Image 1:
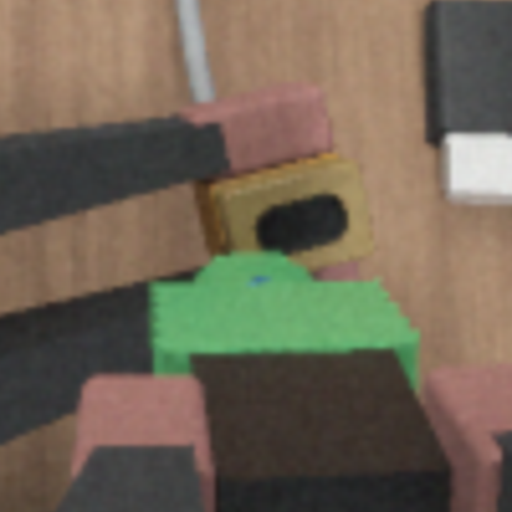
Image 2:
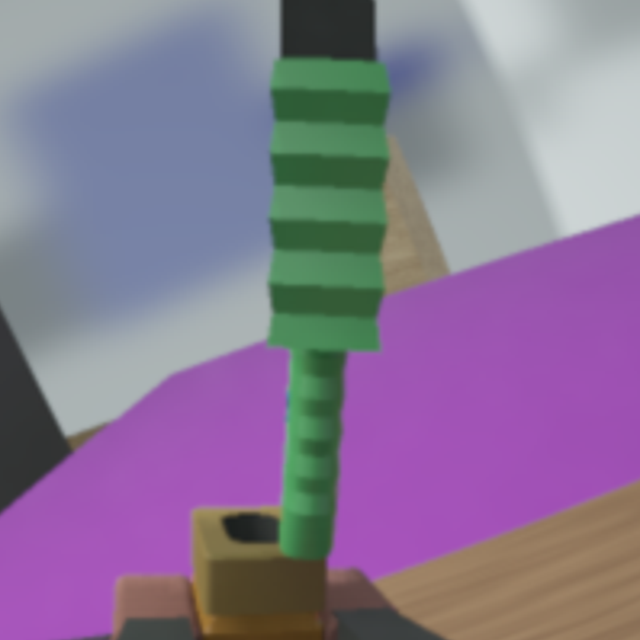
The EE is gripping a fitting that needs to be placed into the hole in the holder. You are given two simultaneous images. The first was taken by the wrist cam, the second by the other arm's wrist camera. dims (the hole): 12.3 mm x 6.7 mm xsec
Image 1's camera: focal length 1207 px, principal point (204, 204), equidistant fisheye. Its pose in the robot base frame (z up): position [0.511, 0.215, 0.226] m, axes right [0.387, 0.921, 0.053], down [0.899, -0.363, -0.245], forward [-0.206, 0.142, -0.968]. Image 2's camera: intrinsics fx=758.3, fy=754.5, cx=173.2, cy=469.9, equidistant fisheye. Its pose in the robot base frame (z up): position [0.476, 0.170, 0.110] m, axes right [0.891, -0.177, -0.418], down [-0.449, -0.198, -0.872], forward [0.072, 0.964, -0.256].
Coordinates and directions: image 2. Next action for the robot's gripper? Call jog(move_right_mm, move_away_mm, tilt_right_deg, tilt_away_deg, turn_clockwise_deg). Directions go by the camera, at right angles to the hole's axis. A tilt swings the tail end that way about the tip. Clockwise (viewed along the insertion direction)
jog(-5.4, 7.2, -2, 9, -12)
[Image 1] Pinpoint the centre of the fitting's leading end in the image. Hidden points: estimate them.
(249, 273)
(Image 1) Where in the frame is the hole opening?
(302, 225)
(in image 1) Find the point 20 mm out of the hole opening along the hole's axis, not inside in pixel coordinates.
(352, 256)
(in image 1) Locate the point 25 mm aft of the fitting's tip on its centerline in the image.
(270, 332)
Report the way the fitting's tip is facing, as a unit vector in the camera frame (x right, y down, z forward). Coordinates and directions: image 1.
[-0.05, -0.19, 0.98]
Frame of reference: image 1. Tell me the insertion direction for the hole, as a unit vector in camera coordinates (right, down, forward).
[-0.20, -0.15, 0.97]
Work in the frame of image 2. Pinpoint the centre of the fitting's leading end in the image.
(306, 535)
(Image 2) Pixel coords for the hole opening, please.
(254, 527)
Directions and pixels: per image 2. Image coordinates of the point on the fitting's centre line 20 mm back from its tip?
(318, 335)
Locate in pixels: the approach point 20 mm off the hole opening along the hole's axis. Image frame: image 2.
(256, 342)
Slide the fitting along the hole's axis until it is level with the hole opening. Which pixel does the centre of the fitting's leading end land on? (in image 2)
(305, 549)
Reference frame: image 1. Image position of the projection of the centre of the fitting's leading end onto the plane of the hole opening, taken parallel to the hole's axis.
(246, 271)
